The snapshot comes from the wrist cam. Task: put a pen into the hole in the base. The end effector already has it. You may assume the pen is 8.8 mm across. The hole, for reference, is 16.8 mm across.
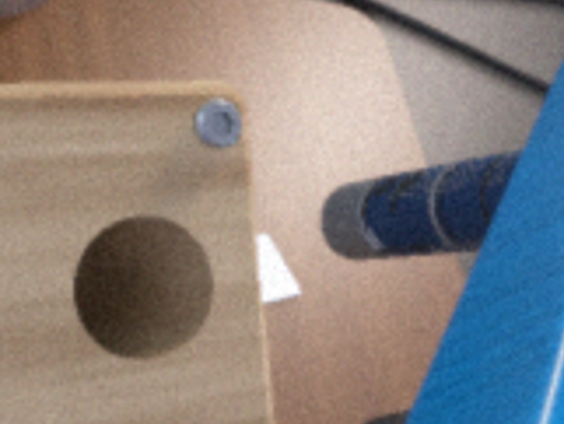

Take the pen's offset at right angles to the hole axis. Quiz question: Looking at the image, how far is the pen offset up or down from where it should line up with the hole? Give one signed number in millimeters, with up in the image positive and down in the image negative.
+6.5 mm
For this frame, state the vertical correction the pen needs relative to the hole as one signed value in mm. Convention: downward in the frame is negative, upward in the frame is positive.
-6.5 mm
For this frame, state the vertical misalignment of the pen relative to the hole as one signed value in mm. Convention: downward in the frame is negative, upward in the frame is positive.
+6.5 mm
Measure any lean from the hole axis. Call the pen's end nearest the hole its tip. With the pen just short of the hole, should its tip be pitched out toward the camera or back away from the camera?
Out toward the camera
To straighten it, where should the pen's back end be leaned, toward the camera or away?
It should be leaned away from the camera.
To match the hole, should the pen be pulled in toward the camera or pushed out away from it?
Pulled in
